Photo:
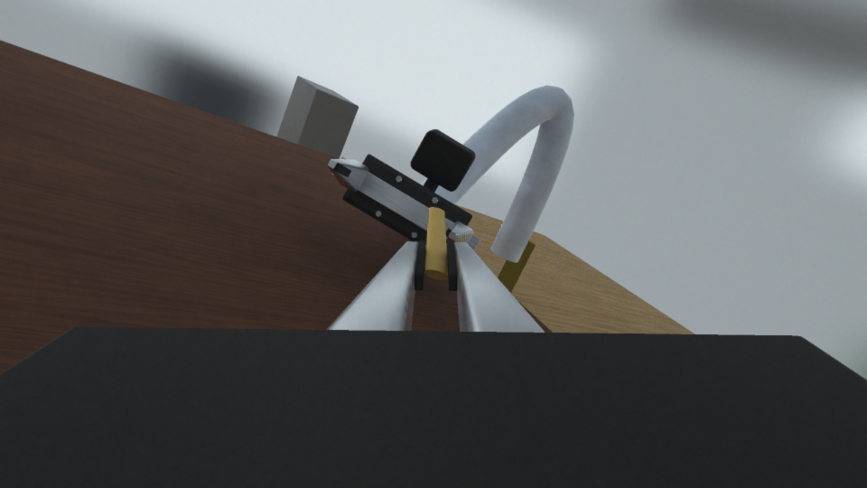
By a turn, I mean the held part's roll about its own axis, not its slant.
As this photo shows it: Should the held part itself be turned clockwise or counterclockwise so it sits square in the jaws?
counterclockwise
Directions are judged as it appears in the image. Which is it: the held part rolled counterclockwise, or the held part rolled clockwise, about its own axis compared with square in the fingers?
clockwise
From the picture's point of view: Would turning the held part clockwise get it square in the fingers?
no
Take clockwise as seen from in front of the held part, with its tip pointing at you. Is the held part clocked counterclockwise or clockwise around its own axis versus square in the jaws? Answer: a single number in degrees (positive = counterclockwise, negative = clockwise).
15
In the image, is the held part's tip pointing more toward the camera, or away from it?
away
